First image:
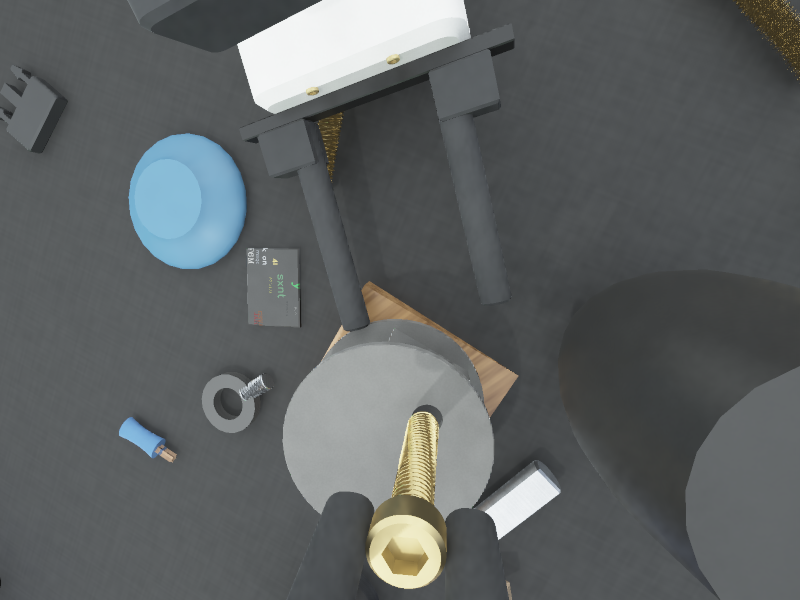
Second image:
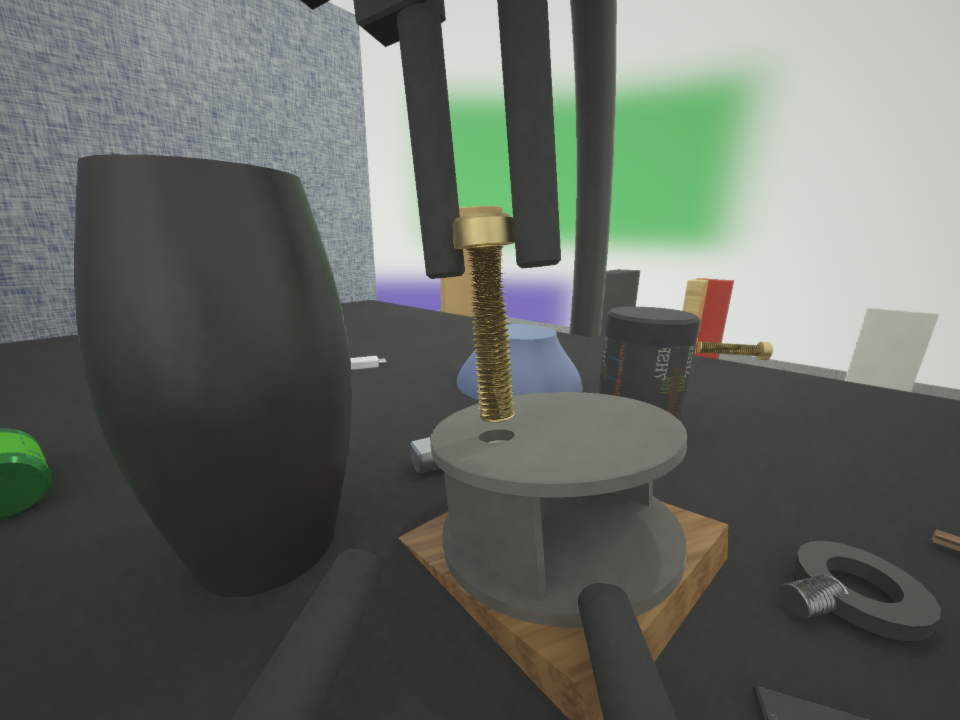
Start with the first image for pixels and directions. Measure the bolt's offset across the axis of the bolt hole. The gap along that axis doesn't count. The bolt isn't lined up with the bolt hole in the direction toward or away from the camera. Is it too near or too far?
Too near
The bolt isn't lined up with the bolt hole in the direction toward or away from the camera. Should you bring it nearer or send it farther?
Farther
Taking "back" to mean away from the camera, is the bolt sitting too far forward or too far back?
too far forward
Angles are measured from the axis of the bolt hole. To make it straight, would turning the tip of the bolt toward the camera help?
Yes
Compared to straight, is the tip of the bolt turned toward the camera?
No
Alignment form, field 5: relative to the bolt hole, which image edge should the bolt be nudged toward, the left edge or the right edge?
Right edge
